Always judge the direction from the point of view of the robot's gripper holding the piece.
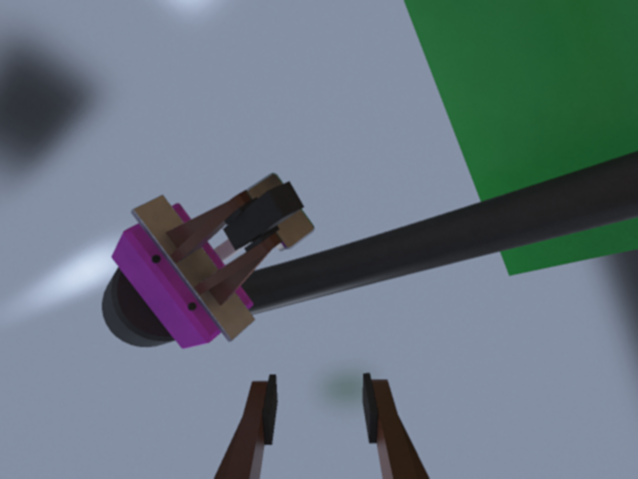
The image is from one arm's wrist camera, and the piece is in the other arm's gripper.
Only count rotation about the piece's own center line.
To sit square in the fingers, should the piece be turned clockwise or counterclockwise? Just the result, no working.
clockwise
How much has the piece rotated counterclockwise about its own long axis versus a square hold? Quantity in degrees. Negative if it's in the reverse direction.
6
